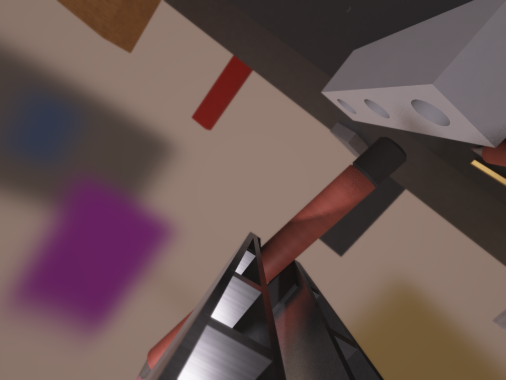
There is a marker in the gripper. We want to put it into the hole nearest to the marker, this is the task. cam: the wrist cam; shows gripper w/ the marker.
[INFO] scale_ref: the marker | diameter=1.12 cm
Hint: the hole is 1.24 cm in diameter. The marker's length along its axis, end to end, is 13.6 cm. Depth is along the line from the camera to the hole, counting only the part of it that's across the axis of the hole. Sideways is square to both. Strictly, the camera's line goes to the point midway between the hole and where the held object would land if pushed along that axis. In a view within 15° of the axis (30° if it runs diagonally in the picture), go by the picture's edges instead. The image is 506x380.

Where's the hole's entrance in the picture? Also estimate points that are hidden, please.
(429, 112)
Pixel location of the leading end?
(395, 146)
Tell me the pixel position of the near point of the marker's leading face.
(397, 144)
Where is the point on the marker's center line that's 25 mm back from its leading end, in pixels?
(336, 199)
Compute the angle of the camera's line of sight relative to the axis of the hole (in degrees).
72°
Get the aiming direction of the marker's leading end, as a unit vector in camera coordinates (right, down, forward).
[0.70, -0.69, -0.20]
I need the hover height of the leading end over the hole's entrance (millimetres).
12 mm
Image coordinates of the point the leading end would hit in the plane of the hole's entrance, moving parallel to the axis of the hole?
(422, 116)
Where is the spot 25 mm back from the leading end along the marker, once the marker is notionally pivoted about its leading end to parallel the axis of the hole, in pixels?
(342, 205)
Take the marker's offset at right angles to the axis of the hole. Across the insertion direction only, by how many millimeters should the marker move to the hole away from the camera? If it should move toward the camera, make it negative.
-6 mm
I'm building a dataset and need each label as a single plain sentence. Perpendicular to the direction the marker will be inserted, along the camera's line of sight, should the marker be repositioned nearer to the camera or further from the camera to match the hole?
It should be repositioned nearer to the camera.
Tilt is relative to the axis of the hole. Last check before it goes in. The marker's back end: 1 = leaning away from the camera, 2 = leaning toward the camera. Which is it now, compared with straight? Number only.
2
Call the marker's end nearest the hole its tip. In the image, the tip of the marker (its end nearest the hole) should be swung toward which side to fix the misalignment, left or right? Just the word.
left
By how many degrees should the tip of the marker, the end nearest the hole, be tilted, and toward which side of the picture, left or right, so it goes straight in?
6° to the left
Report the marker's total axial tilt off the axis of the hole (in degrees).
7°
